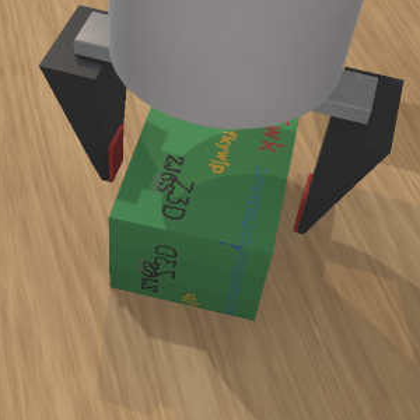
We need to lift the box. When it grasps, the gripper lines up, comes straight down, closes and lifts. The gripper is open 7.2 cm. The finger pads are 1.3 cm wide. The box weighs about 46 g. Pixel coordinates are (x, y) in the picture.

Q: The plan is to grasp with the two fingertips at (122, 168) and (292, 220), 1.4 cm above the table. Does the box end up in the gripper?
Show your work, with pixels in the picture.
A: Way in: clear.
The fingers overlap it by 2.8 cm from their tips.
Width at the pads: 5.7 cm
Once gripped, the pads press on it about 5° from head-on.
Weight: about 46 g
Center of mass: (207, 194), 0.6 cm horizontally from the middle of where it's gripped
The pads can hold that.
Answer: Yes.
